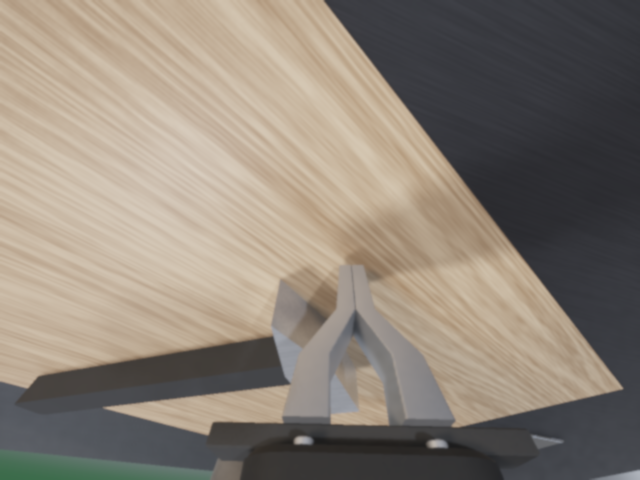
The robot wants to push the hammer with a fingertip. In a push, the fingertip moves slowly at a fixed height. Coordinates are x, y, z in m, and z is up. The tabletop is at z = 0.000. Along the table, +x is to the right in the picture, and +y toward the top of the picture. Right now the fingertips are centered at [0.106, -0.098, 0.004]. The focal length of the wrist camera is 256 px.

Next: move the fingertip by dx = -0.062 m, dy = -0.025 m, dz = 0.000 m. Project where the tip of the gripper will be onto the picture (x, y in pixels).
[235, 309]

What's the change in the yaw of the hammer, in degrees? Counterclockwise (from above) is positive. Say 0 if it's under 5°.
35

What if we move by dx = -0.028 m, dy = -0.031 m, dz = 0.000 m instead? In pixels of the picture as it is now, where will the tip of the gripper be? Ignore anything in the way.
[297, 316]
